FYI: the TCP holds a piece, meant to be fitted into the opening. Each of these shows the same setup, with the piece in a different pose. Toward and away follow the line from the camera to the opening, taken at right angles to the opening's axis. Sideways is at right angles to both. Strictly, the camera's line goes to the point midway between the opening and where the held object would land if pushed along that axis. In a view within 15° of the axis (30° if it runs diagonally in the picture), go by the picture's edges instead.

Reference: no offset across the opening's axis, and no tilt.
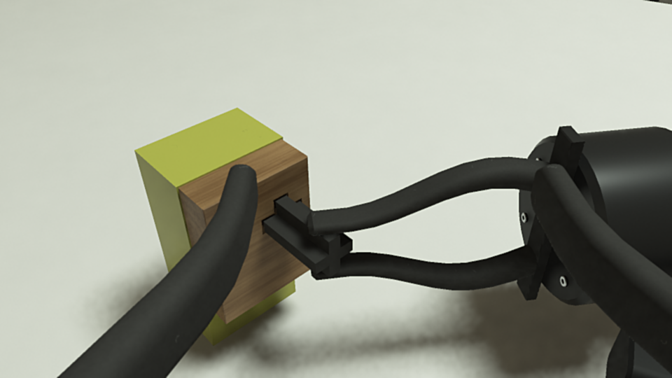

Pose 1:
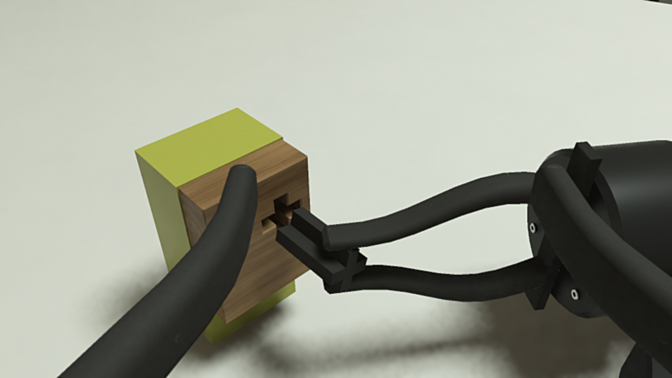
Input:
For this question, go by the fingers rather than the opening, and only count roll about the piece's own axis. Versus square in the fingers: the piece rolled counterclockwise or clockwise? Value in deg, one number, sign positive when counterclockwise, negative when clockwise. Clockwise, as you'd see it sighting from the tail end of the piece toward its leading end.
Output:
-14.9
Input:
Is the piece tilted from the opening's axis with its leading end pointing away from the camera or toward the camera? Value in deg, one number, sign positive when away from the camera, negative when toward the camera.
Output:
-2.4
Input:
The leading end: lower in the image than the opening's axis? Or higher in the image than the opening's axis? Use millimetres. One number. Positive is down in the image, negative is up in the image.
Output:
1.1
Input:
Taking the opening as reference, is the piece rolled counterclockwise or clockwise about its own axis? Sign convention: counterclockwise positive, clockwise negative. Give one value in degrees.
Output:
-14.9
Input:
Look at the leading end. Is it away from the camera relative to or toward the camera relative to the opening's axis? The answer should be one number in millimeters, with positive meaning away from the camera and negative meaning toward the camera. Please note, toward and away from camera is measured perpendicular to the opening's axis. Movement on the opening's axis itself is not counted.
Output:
2.0
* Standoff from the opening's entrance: 8.4 mm

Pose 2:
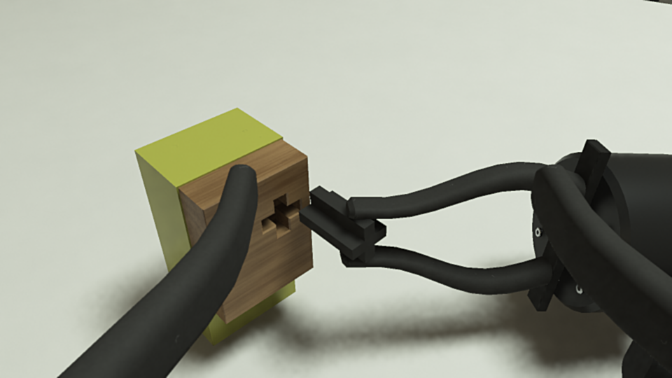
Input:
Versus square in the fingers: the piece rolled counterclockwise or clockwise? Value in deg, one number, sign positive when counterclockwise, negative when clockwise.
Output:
11.6
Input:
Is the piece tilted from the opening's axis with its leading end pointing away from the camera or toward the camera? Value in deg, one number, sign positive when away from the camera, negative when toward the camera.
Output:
0.4
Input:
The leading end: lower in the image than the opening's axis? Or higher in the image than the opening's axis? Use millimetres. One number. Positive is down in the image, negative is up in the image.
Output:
-13.6
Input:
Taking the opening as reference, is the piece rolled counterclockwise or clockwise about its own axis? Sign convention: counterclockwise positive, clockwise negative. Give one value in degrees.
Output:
2.7
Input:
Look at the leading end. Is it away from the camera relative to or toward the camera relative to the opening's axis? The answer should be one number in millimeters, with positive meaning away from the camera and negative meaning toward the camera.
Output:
11.6
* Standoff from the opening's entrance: 3.5 mm

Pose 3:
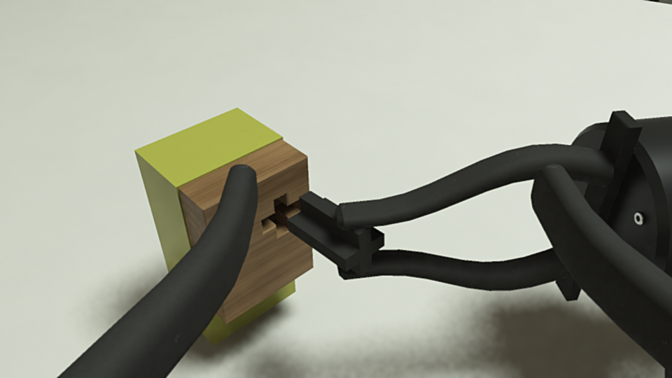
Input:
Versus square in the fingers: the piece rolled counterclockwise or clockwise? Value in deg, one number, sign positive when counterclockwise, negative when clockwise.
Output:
0.0
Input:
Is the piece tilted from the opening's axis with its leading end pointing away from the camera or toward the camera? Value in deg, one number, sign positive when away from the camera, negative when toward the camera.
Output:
3.7
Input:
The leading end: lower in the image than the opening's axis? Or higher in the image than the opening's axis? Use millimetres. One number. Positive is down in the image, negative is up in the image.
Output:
-7.6
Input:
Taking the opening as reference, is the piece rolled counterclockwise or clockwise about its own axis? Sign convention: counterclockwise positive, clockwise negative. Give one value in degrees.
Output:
0.0
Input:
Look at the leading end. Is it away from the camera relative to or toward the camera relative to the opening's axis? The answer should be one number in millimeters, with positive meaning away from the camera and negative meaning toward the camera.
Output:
-10.5
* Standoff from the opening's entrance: 18.6 mm
